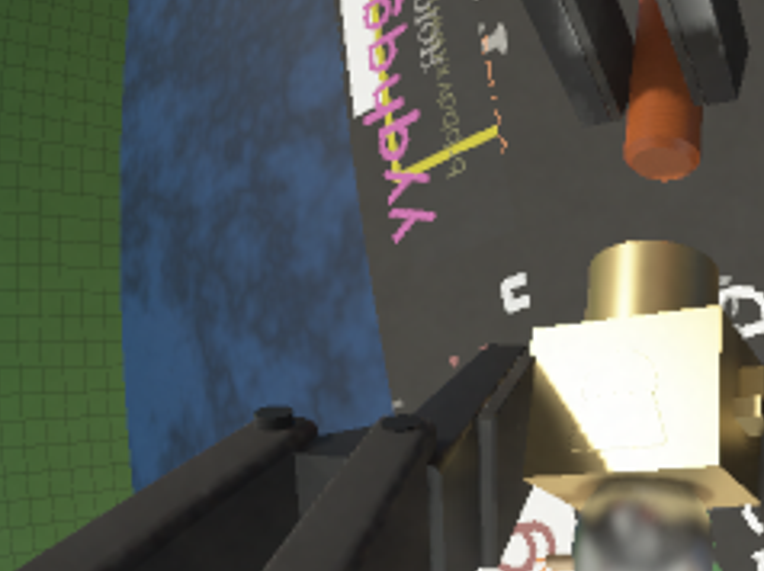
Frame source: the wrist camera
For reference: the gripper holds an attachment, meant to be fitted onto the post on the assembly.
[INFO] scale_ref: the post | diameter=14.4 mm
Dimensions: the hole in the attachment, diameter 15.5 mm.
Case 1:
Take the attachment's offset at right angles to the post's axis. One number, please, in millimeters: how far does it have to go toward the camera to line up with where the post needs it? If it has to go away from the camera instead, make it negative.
-14.3 mm
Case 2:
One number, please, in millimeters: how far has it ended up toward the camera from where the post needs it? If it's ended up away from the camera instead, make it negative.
+14.3 mm
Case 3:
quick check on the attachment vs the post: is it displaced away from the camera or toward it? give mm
toward the camera, 14.3 mm
